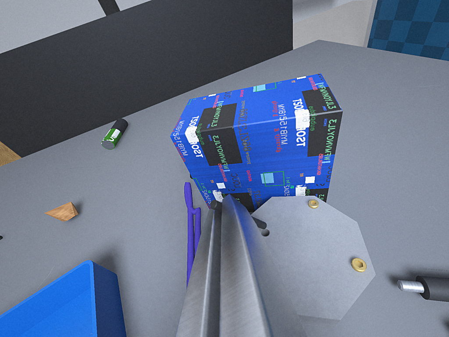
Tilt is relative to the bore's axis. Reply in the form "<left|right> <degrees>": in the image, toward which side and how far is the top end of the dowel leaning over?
left 26

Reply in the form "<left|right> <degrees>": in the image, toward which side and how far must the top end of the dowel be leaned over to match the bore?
right 26

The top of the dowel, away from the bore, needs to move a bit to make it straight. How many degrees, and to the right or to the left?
26° to the right

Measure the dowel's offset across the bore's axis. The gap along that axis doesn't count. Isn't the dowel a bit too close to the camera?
No

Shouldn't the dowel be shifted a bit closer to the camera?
Yes

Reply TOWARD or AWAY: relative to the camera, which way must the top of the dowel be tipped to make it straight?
AWAY
